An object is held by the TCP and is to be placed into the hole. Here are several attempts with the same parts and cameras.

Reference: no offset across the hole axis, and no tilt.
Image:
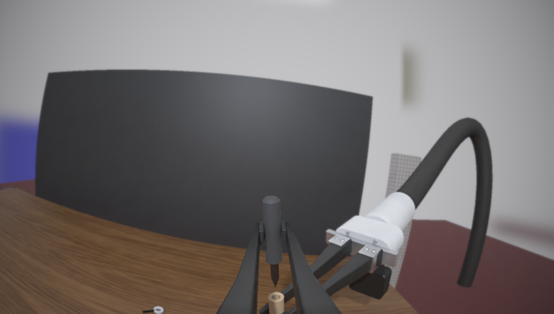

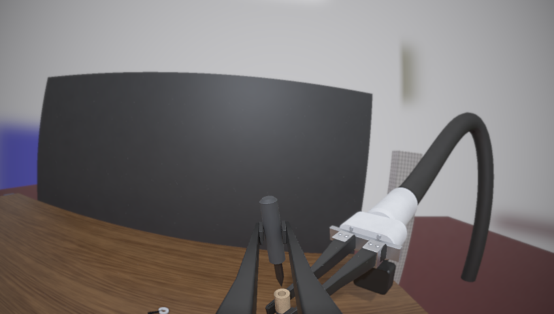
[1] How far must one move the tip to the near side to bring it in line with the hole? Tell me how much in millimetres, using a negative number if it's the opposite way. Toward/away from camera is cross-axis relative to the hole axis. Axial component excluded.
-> -1.7
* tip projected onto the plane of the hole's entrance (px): (282, 294)
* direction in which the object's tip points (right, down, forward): [0.13, 0.98, 0.15]

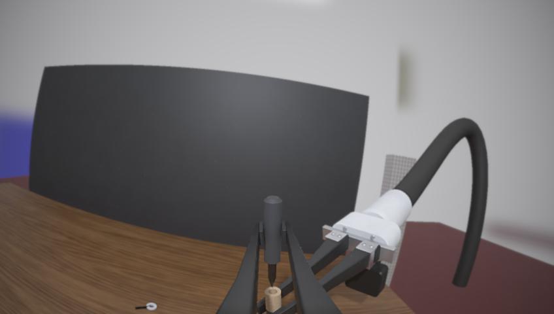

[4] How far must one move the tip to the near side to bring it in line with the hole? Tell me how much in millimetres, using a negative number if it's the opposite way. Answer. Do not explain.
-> 1.5
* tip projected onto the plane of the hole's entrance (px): (272, 290)
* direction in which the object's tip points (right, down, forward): [-0.02, 0.99, 0.15]

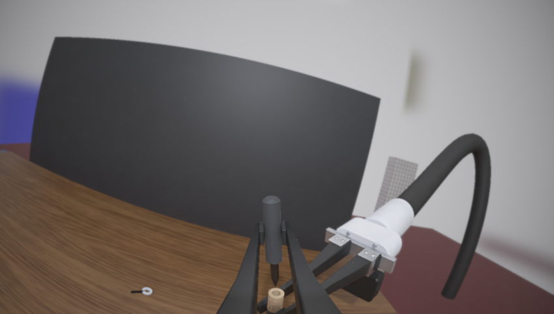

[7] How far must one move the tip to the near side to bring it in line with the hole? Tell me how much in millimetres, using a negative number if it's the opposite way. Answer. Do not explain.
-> -0.4
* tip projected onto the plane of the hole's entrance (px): (274, 293)
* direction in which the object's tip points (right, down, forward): [0.04, 0.99, 0.15]

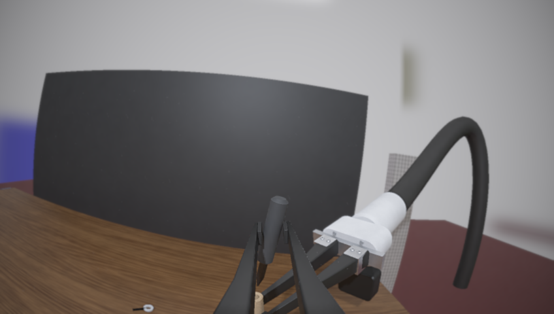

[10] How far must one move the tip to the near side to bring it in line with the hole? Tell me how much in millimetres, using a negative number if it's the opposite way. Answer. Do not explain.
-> -0.4
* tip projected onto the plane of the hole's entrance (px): (258, 296)
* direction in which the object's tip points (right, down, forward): [-0.23, 0.97, 0.12]

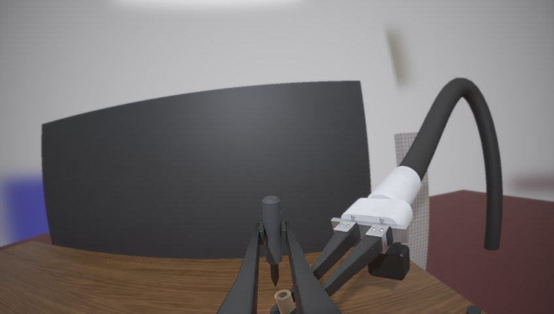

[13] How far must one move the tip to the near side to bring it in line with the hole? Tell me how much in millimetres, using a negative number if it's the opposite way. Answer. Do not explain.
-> 6.5
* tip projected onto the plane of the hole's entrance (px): (276, 290)
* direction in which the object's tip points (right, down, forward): [0.04, 0.99, 0.15]

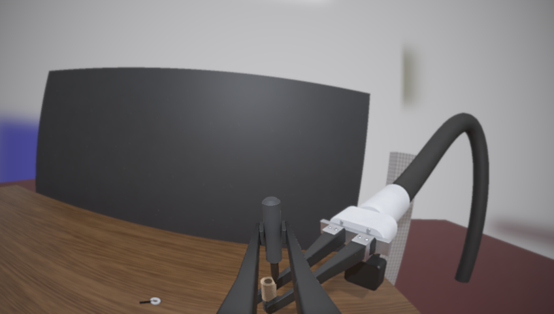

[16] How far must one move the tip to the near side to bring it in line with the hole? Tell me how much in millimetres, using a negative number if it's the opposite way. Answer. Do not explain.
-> -4.4
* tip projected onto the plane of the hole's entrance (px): (275, 284)
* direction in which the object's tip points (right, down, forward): [0.04, 0.97, 0.23]

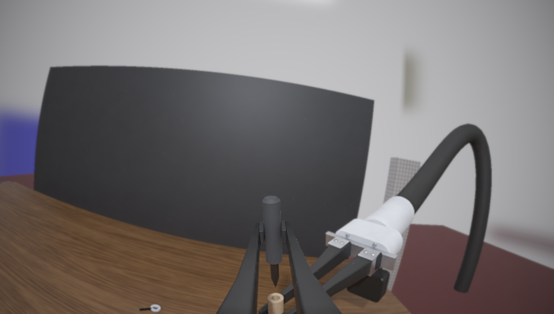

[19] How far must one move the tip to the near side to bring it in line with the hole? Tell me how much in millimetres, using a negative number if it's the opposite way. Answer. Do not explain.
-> 0.1
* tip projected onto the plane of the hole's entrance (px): (275, 297)
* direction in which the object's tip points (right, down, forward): [0.04, 0.99, 0.15]
